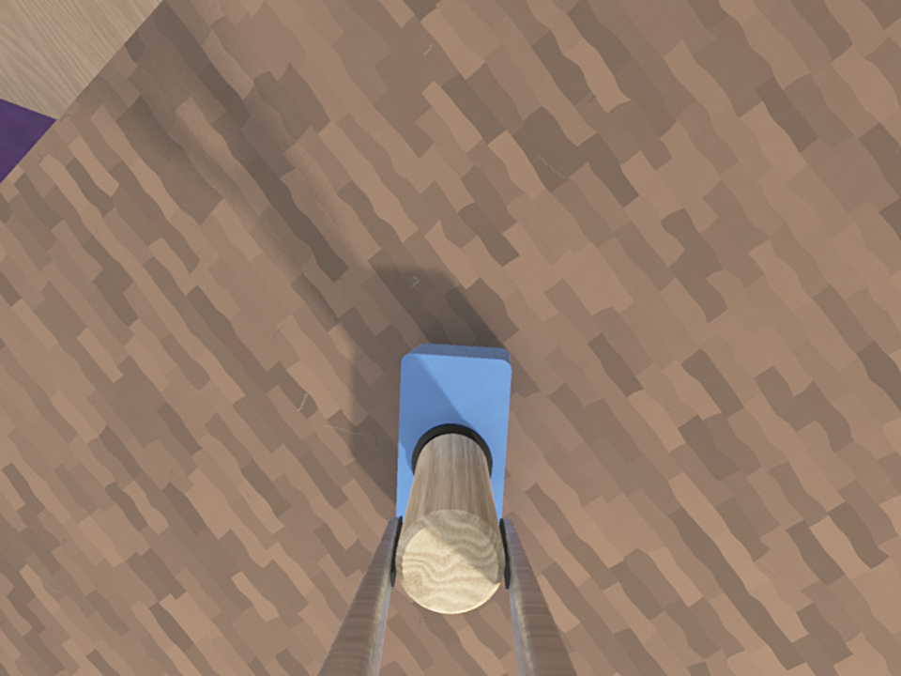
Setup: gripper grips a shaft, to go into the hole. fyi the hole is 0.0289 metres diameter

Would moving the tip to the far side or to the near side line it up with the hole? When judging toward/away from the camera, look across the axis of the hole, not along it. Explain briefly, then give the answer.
Tip at [452, 466], hole at [451, 465]
Gap along the axis ≈ 3.8 mm
Pushed straight in, it lands at [453, 462]
Its miss has a component of 3.6 px to the near side
Scale that way ≈ 2.26 px/mm
Offset = 3.6 / 2.26 = 1.6 mm
So: far side
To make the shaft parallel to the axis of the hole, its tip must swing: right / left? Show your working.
Tip at [452, 466]
50 mm back along its center line: [450, 533]
If it were straight, that would be at [431, 539]
The difference has a component of 17.1 px right
At about 3.47 px/mm, that's 17.1 / 3.47 = 4.9 mm
Its tail end leans asin(4.9 / 50) = 6° that way, so its tip points left
So: right
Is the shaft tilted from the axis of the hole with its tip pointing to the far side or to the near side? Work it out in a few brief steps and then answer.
Tip at [452, 466]
50 mm back along its center line: [450, 533]
If it were straight, that would be at [431, 539]
The difference has a component of 10.8 px to the near side
At about 3.16 px/mm, that's 10.8 / 3.16 = 3.4 mm
Its tail end leans asin(3.4 / 50) = 4° that way, so its tip points to the far side
So: far side
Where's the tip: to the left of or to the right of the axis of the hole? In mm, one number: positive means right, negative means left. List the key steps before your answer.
Tip at [452, 466], hole at [451, 465]
Gap along the axis ≈ 3.8 mm
Pushed straight in, it lands at [453, 462]
Its miss has a component of 1.0 px right
Scale that way ≈ 2.4 px/mm
Offset = 1.0 / 2.4 = 0.4 mm
So: +0.4
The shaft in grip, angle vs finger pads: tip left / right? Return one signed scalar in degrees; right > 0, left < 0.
0
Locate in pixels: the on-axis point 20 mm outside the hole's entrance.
[444, 488]
